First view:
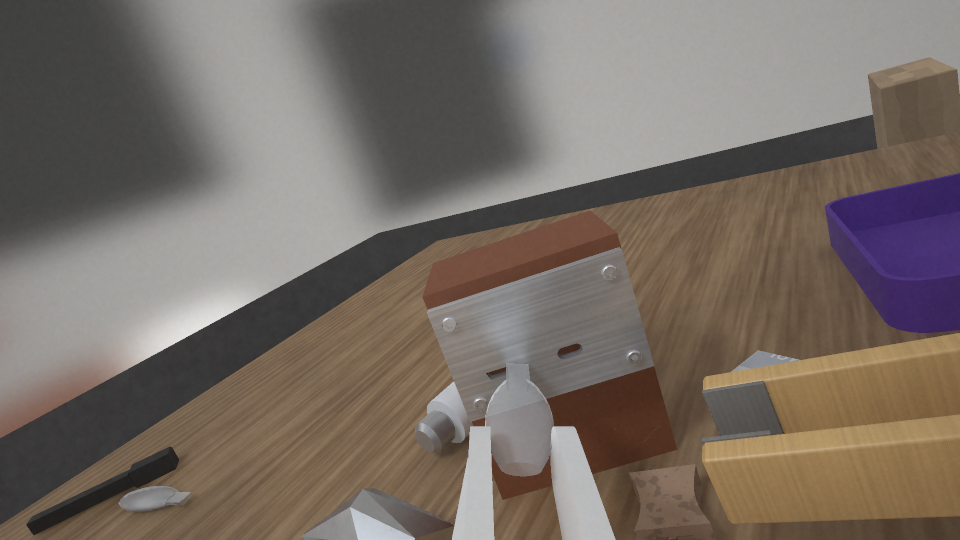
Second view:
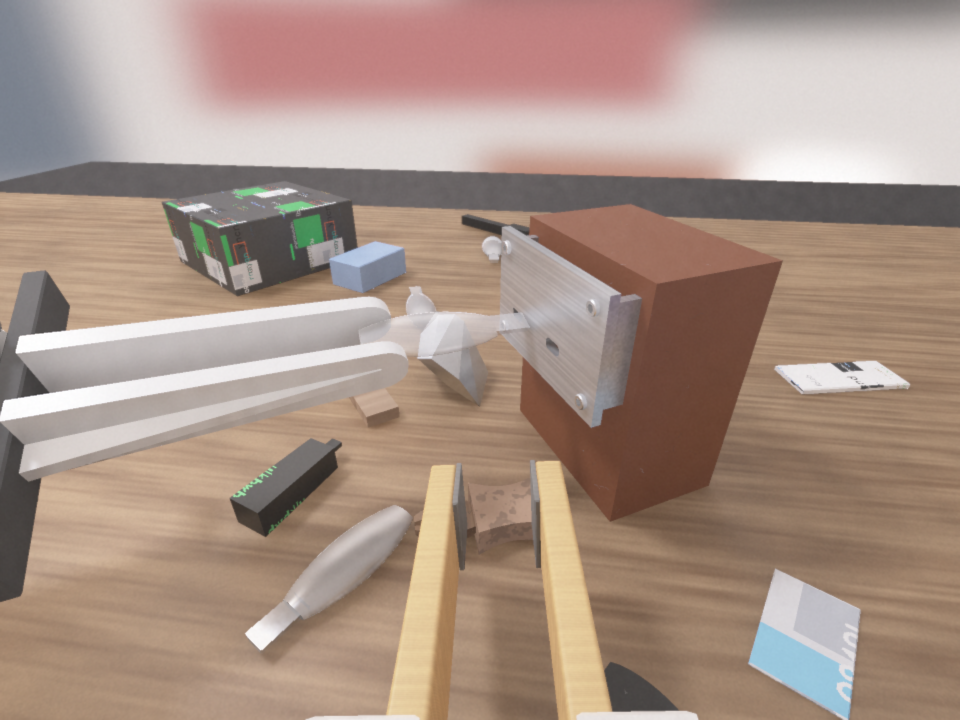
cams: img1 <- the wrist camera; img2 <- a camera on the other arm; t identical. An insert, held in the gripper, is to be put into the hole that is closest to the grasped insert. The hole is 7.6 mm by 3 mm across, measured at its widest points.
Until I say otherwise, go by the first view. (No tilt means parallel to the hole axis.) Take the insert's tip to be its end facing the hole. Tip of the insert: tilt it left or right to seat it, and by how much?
Left by 3°

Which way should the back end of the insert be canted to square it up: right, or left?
It should be canted right.

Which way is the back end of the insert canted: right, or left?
It's canted left.

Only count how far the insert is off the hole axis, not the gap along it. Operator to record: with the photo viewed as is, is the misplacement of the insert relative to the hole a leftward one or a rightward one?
Rightward

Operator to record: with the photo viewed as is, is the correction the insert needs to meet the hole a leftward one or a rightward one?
Leftward

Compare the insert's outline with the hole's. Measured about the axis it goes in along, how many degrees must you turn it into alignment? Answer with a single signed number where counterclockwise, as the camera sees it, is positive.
+19 degrees

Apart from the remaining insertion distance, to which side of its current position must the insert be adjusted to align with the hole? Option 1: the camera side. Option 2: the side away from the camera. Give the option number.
2

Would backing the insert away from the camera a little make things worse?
No

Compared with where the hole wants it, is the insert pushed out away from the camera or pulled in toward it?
Pulled in

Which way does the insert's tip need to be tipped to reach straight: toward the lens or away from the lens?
Toward the lens, by 3°.

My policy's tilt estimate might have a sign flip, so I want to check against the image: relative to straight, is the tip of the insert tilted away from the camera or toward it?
The tip is tilted away from the camera.
